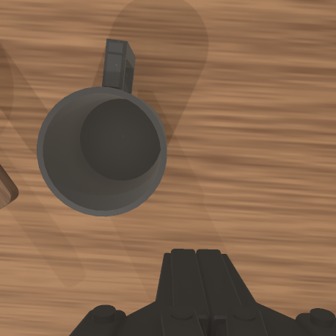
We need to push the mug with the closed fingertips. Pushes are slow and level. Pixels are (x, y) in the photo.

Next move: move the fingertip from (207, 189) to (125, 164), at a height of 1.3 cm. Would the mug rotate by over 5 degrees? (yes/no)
yes
